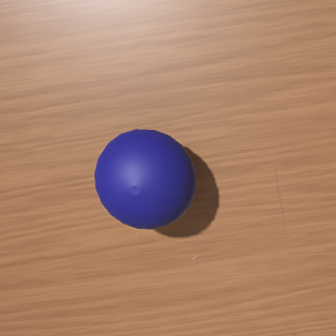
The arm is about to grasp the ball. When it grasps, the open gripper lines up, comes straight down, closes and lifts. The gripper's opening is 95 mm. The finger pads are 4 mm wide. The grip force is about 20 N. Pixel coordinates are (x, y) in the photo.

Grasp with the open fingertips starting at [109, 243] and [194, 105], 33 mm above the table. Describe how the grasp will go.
It's held firmly, and lifts cleanly.
